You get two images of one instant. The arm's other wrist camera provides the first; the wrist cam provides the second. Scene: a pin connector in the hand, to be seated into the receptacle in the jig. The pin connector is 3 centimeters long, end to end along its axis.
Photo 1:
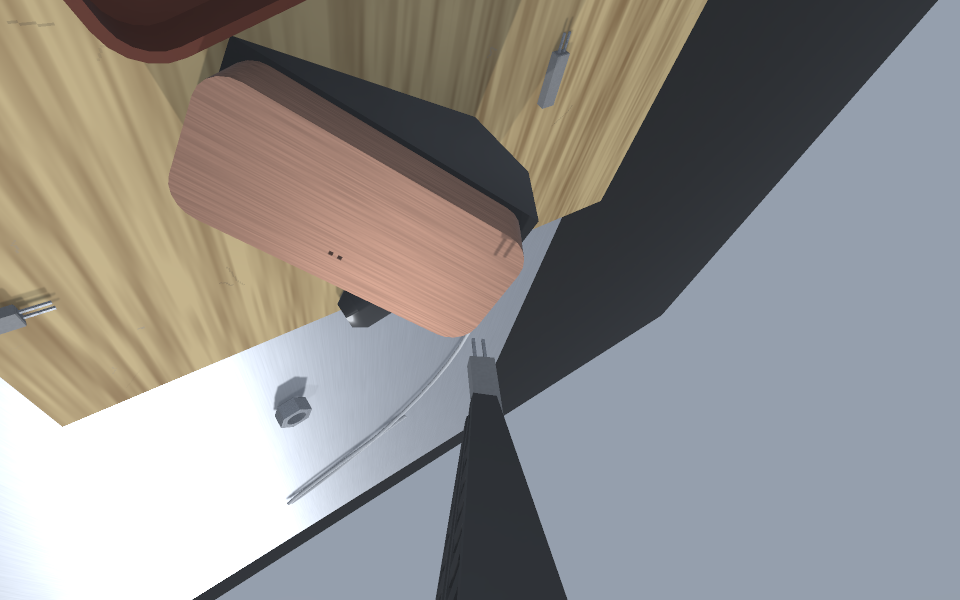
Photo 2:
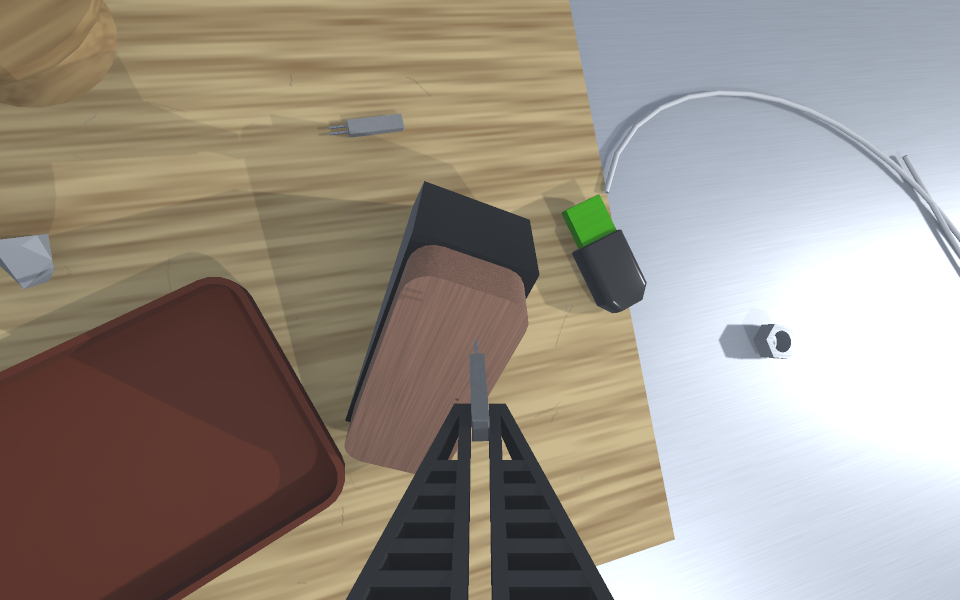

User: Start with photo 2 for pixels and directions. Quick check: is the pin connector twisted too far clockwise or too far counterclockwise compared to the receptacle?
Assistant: counterclockwise
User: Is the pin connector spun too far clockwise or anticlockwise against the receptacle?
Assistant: anticlockwise
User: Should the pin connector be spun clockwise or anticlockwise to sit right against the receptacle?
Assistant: clockwise
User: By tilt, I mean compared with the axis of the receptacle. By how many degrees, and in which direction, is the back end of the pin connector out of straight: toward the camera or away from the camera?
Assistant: 6°, toward the camera
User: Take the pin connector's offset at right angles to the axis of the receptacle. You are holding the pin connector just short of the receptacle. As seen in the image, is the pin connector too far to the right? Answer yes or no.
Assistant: Yes
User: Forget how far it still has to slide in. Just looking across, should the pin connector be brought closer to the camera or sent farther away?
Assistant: farther away
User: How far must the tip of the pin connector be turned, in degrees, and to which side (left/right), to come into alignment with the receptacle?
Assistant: 2 degrees, right
